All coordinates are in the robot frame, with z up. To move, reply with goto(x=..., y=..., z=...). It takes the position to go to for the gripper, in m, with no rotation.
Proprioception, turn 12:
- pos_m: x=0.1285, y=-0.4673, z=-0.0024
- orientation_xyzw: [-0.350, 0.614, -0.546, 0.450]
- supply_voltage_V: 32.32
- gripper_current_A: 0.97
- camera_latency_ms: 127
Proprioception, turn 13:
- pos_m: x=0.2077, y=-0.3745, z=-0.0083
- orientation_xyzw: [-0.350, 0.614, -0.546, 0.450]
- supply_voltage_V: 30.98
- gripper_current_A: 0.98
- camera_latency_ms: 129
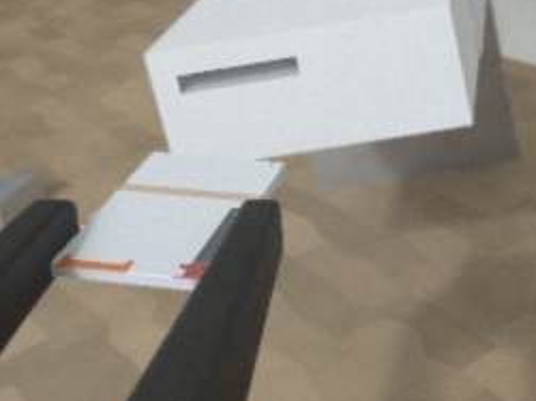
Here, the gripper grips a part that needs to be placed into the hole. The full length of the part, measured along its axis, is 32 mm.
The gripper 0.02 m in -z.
goto(x=0.2077, y=-0.3745, z=-0.0283)
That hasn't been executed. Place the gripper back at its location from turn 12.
goto(x=0.1285, y=-0.4673, z=-0.0024)
